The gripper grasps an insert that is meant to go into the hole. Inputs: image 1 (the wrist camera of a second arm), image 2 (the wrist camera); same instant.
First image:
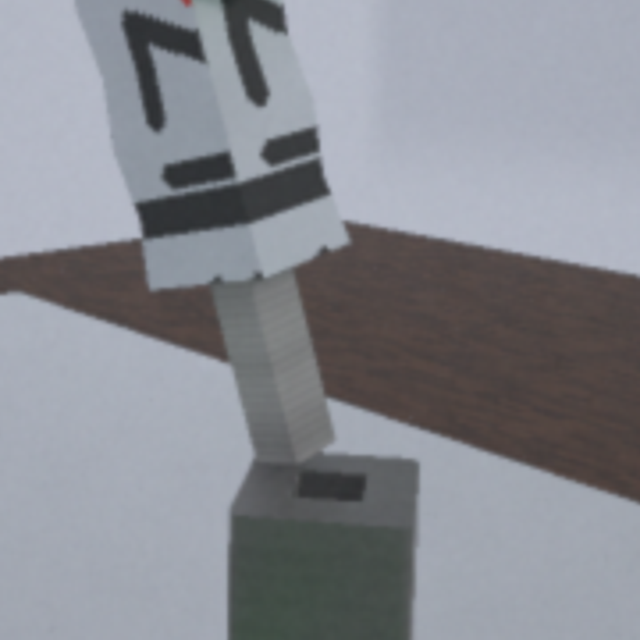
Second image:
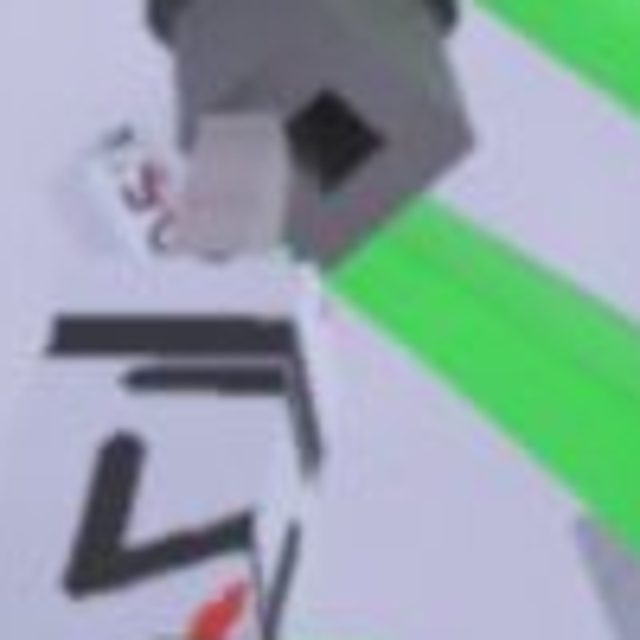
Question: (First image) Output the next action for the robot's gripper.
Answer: Swing the insert's rear end 16 degrees right and 3 degrees to the near side, pivoting on its tip. Turn it 35 degrees counterclockwise, as seen from its rear end. Shift the insert 2 mm right and 3 mm to the near side. Then push it straight in.
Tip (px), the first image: (296, 452)
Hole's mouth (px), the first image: (329, 485)
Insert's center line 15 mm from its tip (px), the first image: (239, 232)
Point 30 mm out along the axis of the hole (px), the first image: (342, 5)
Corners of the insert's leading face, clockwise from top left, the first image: (256, 462), (295, 440), (336, 441), (297, 465)
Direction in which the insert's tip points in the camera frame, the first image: [0.25, 0.97, 0.04]
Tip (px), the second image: (246, 143)
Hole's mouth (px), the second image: (326, 142)
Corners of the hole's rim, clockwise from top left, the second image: (263, 142), (327, 85), (389, 142), (325, 198)
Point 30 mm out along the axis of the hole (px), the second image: (405, 556)
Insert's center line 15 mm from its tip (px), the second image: (193, 366)
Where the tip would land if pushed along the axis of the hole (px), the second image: (245, 135)
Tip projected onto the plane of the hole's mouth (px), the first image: (296, 464)

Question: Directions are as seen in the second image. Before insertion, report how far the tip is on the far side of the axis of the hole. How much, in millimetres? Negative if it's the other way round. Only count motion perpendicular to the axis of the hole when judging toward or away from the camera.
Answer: -1

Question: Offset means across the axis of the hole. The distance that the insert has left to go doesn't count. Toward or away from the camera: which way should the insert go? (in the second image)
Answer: Away from the camera

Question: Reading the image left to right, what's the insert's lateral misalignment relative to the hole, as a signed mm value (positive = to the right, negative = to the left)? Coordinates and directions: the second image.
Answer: -4 mm

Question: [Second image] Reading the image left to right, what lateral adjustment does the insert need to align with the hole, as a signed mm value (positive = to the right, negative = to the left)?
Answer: +4 mm
